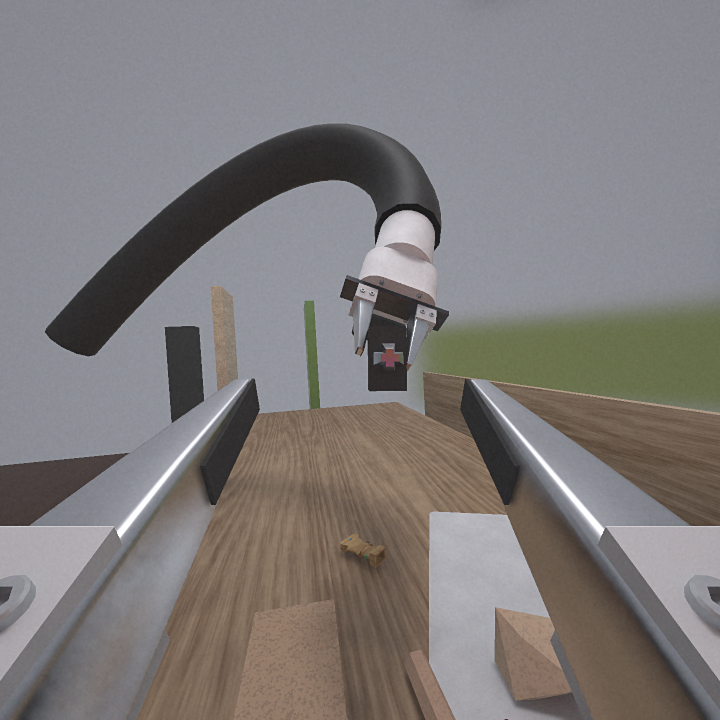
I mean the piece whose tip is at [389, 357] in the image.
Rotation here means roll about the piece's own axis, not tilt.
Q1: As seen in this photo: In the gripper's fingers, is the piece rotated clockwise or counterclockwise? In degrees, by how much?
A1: Counterclockwise, 18.8°

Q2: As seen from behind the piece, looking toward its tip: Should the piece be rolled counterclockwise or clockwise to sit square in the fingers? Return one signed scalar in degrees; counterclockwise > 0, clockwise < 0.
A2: 18.8

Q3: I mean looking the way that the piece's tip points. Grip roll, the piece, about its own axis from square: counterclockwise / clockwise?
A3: Clockwise

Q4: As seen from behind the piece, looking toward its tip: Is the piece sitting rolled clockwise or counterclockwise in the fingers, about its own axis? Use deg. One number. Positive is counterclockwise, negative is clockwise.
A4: -18.8
